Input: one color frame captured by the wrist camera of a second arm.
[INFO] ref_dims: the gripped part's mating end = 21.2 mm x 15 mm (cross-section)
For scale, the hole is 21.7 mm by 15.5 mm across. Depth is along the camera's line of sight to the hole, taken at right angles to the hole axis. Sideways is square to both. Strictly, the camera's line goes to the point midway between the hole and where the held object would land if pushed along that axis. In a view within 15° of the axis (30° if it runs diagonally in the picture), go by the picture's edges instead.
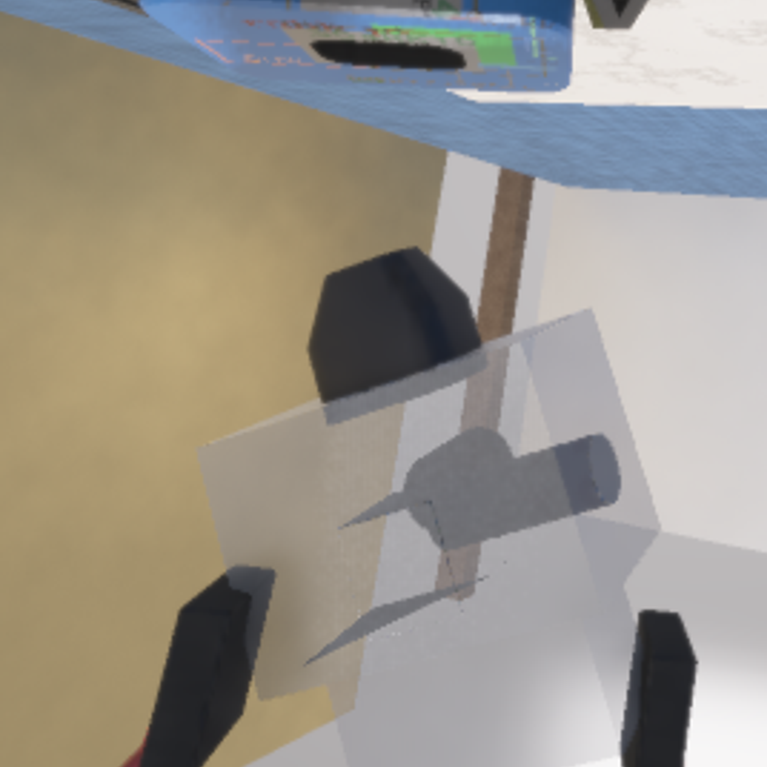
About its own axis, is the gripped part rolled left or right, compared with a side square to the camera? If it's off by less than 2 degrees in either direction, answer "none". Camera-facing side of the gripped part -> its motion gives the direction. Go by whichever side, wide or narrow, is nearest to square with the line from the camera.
Left

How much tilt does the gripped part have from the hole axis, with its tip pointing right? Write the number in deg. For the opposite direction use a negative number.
-20.2

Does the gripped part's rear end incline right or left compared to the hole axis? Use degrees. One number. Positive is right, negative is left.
20.2

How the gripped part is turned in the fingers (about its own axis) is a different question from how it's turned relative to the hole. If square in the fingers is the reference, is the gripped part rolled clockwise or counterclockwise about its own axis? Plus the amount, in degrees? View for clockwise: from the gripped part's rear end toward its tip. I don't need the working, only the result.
Counterclockwise, 23.3 degrees

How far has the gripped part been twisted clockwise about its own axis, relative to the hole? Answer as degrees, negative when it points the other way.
-23.8

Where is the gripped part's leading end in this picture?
(372, 260)

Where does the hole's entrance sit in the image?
(391, 55)

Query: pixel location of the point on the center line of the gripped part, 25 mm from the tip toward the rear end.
(421, 432)

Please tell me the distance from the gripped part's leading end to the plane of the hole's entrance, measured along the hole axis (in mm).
30 mm

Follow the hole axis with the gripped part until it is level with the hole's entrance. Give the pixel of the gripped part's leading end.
(392, 55)
